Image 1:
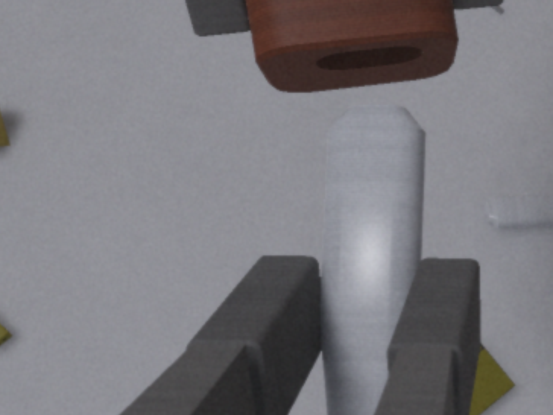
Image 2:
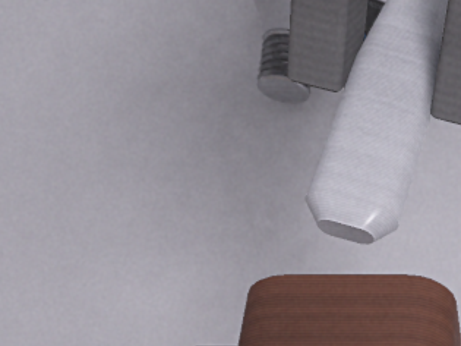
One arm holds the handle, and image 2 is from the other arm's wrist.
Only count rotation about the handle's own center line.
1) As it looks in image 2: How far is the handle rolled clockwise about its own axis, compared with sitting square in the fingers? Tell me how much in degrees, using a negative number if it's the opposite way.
3
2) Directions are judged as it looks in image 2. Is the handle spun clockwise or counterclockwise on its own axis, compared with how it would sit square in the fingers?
Clockwise
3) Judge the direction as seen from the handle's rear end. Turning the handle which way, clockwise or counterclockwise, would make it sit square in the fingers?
Clockwise
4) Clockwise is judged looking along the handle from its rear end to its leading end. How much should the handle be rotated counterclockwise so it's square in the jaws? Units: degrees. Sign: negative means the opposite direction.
-3
